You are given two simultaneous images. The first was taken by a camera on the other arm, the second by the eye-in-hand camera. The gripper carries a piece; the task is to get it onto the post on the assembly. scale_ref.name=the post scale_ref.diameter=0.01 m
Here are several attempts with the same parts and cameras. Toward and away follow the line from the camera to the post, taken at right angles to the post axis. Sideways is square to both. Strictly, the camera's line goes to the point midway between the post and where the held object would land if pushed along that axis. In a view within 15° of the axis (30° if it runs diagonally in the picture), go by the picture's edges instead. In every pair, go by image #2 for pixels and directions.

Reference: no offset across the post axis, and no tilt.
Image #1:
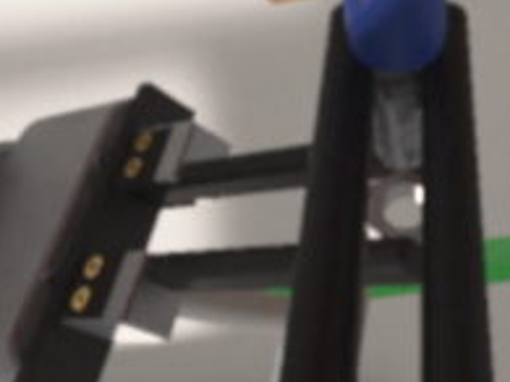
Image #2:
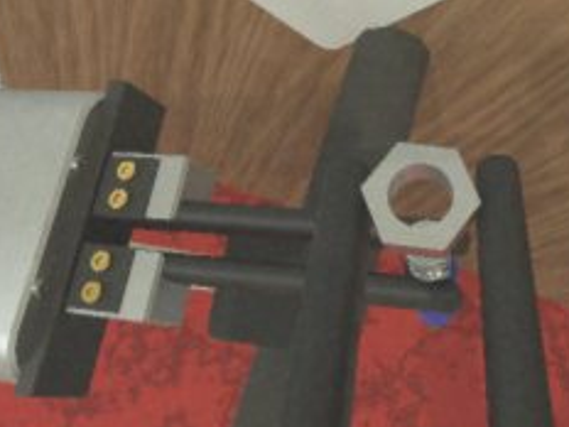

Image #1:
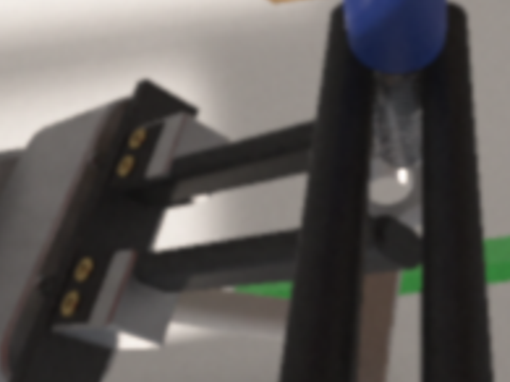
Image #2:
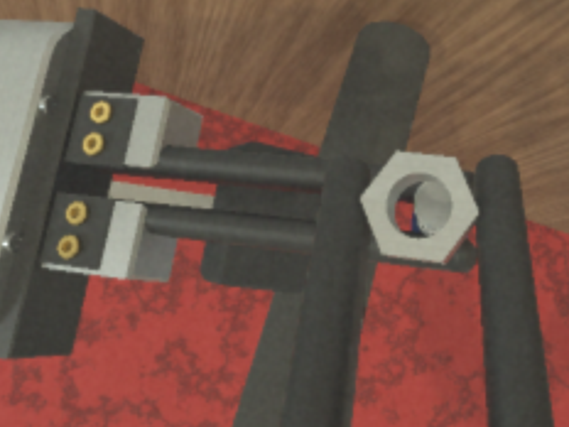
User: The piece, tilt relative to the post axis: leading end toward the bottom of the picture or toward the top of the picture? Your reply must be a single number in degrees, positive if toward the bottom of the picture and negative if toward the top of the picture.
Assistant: 0
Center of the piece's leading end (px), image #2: [425, 211]
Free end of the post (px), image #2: [440, 202]
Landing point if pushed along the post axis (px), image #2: [426, 218]
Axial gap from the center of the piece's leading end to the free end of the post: 0.0108 m

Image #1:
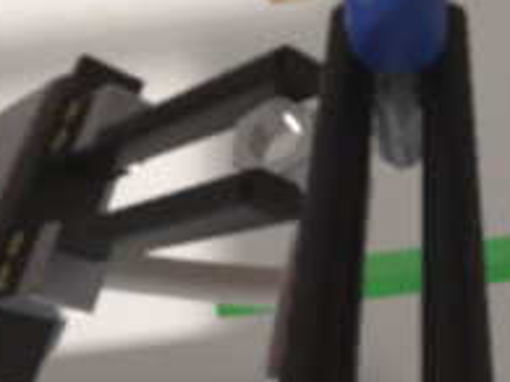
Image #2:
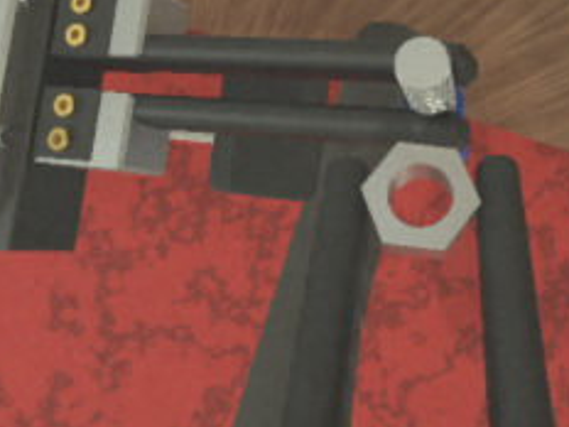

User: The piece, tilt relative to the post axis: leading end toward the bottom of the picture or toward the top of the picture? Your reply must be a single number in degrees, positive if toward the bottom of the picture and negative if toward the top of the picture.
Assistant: +12
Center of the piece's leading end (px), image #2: [422, 208]
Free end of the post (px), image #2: [422, 63]
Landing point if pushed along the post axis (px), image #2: [423, 208]
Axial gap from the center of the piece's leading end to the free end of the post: 0.0021 m

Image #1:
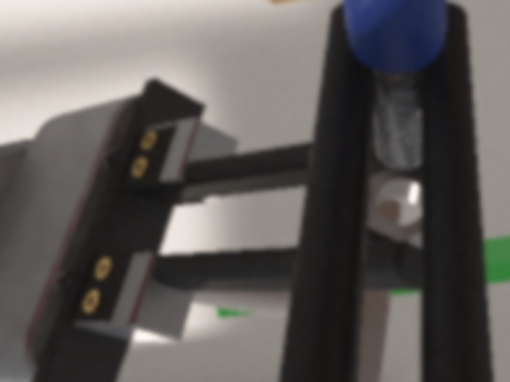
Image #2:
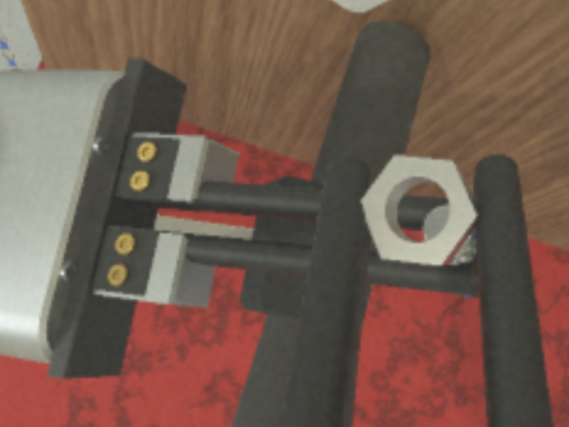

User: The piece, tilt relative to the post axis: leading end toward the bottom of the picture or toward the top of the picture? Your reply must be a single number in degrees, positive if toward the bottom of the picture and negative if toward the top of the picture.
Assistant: -6
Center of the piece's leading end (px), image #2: [426, 213]
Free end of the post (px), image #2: [447, 229]
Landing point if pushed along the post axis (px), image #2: [436, 231]
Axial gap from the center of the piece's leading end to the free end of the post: 0.0223 m

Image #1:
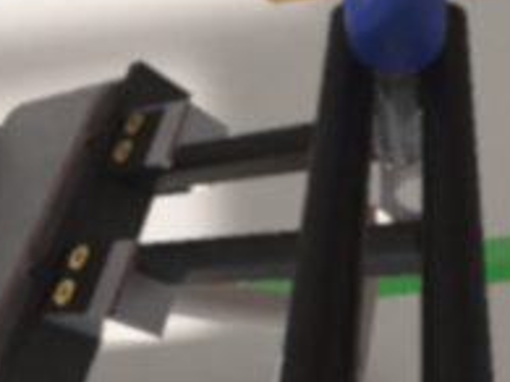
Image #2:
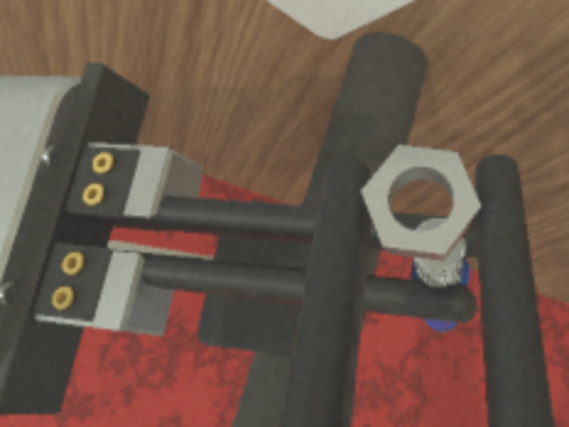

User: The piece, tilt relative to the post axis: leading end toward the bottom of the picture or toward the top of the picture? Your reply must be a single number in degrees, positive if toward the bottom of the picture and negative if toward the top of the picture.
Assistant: -2
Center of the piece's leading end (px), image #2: [422, 209]
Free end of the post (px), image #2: [438, 243]
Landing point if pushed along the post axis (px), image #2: [424, 224]
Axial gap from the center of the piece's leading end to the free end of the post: 0.0121 m

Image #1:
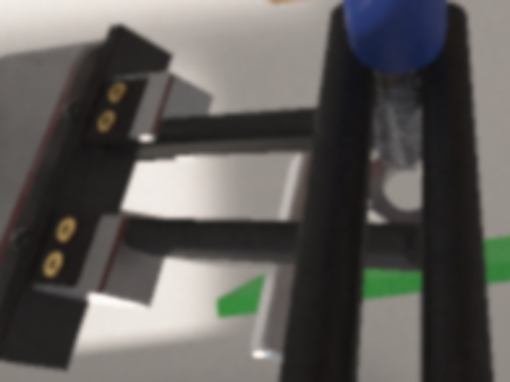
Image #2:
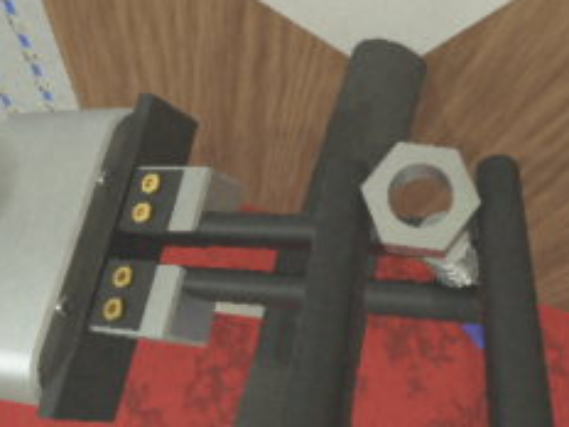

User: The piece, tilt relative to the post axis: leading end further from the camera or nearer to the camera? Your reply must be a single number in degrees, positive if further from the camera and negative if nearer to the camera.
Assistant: +6
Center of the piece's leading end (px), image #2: [422, 208]
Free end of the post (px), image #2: [442, 237]
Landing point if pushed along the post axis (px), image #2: [434, 231]
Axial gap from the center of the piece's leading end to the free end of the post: 0.0143 m
